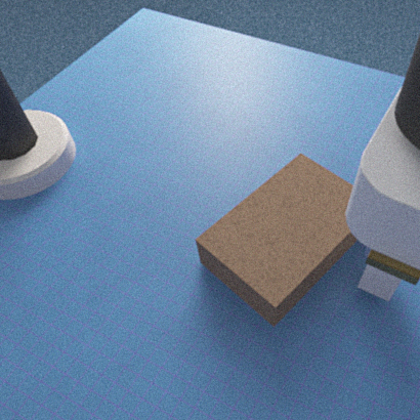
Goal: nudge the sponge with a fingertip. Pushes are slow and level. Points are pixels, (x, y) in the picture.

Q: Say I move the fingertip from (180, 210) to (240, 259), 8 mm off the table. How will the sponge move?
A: It slides, and turns counterclockwise by about 25° (seen from above).
